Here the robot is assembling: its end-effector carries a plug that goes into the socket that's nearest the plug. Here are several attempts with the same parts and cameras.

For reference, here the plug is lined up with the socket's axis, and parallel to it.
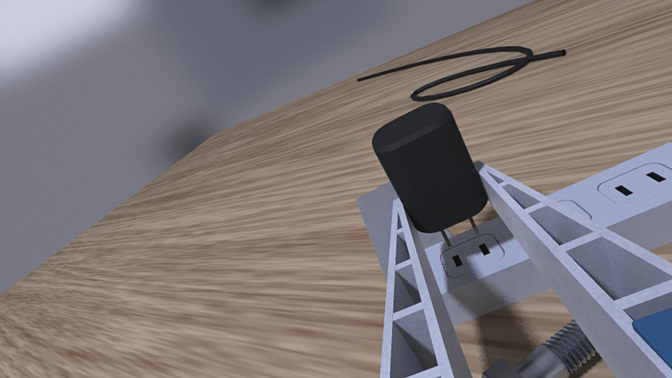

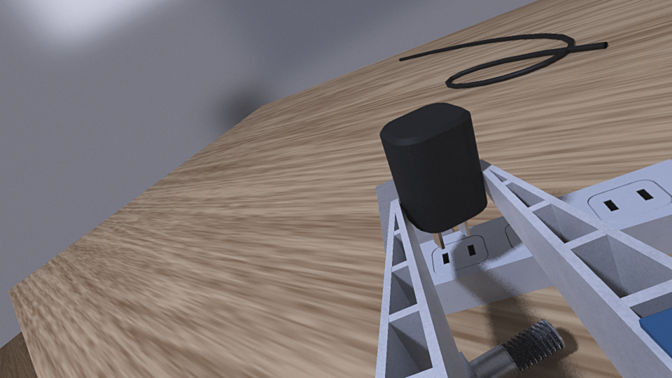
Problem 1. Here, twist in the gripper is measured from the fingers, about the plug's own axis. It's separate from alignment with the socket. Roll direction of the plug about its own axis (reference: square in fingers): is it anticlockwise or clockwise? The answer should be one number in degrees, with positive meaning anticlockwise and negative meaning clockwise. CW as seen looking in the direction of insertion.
17

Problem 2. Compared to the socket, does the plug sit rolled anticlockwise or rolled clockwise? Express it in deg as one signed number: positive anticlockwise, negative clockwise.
26

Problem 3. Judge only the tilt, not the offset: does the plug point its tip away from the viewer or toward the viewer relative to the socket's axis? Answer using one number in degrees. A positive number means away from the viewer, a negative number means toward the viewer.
2

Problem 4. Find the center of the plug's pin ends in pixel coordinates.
[452, 239]

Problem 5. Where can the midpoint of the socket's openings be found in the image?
[458, 254]
